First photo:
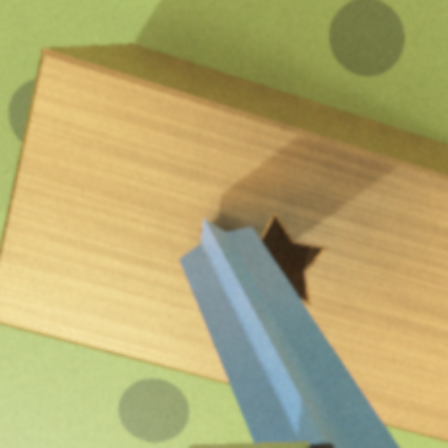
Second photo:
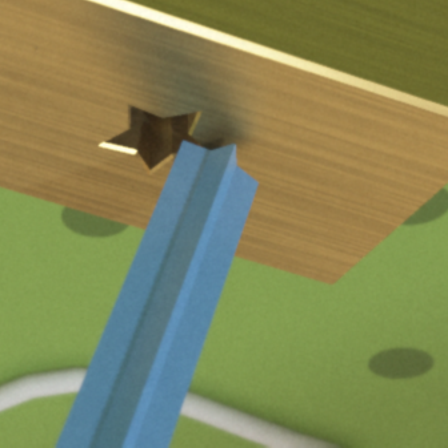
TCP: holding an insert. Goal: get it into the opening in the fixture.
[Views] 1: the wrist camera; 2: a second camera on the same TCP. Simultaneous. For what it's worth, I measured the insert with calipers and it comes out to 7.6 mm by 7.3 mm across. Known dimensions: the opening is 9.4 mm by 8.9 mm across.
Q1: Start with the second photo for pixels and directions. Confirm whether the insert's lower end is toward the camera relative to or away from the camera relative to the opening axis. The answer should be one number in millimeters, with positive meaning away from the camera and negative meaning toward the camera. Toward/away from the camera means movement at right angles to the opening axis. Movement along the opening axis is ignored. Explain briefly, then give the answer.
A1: The second photo: tip at (215, 165), opening at (157, 139)
The first photo: tip at (219, 251), opening at (277, 264)
Let g be the gap along the axis, d the offset away from the second photo's camera, and s the offset to the right in the second photo
s ≈ 5.1 mm
In the second photo it looks 2.4 mm out along the axis: 0.78 g + 0.63 d - 0.02 s = 2.4
In the first photo it looks 0.6 mm out along the axis: 0.26 g - 0.83 d + 0.5 s = 0.6
Solving: g = 1.0 mm, d = 2.7 mm
Answer: 2.7
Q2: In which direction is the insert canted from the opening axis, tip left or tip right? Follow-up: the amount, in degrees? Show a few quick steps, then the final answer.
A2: Tip at (215, 165)
20 mm back along its center line: (153, 329)
If it were straight, that would be at (224, 363)
The difference has a component of 69.7 px left
At about 12.81 px/mm, that's 69.7 / 12.81 = 5.4 mm
Its back end leans asin(5.4 / 20) = 16° that way, so its tip points right
Answer: Right, 16°
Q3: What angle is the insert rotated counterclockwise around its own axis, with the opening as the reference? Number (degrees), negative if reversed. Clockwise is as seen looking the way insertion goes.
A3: 20
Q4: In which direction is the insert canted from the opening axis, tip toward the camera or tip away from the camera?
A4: Away
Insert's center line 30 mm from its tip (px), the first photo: (292, 388)
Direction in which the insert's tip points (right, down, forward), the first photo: [-0.38, -0.36, 0.85]
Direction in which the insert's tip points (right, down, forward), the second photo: [0.39, -0.61, 0.69]
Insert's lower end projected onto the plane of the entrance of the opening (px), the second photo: (215, 156)
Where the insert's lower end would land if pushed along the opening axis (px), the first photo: (221, 249)
